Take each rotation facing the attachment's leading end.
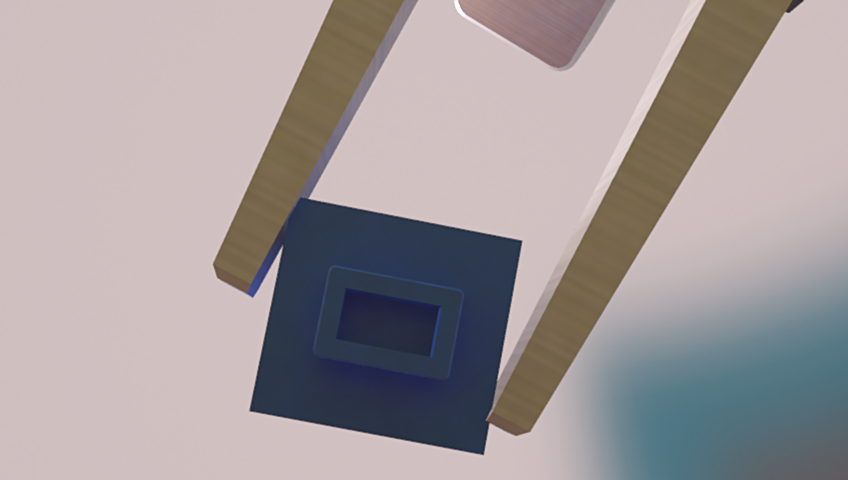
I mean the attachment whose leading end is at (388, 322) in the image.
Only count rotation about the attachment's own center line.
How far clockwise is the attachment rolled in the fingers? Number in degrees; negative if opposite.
-17
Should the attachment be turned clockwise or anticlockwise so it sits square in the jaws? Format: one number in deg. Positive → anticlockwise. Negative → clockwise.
-17
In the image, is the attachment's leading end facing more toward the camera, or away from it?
Toward
